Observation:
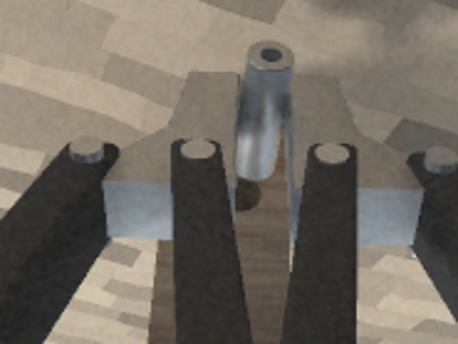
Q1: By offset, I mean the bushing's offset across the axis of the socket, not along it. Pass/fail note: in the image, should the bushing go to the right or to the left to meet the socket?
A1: To the left

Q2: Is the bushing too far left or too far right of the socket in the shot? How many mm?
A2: Right, 2.1 mm

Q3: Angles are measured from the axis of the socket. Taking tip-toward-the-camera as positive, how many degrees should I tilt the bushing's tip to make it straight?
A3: -4 degrees

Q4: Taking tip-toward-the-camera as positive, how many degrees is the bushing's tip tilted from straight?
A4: 4 degrees

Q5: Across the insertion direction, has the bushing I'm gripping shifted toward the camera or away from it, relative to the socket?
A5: It has shifted away from the camera.

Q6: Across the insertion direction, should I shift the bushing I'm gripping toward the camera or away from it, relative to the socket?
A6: I should shift it toward the camera.

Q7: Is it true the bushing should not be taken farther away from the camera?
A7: Yes

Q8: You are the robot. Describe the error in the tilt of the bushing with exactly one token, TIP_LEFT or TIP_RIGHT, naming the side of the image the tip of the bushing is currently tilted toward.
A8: TIP_LEFT

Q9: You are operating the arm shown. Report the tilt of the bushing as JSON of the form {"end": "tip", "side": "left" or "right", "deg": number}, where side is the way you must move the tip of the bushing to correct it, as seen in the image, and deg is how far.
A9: {"end": "tip", "side": "right", "deg": 3}

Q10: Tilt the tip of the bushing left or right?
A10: Right
